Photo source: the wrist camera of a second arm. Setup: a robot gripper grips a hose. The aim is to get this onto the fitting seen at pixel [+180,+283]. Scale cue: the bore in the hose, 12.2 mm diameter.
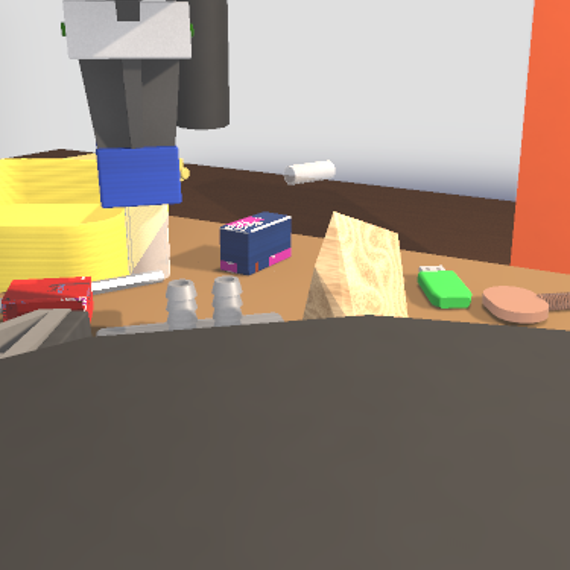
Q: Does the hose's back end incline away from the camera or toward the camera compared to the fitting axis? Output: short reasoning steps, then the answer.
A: If it were straight, the hose would be seen about 72° from end-on
It's seen about 68° from end-on
Its back end leans 72 - 68 = 4° toward the camera, so its bottom points away from the camera
Answer: Toward
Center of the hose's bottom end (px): x=150, y=274
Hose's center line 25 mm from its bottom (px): x=146, y=210
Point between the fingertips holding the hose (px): x=139, y=197
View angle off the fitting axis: 71 degrees
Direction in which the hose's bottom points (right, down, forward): [-0.05, 0.93, 0.36]
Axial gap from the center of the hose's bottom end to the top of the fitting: 5.2 mm
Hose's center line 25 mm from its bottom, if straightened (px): x=146, y=208
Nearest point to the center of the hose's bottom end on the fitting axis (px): x=180, y=269
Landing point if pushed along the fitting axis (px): x=150, y=288
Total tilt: 4 degrees
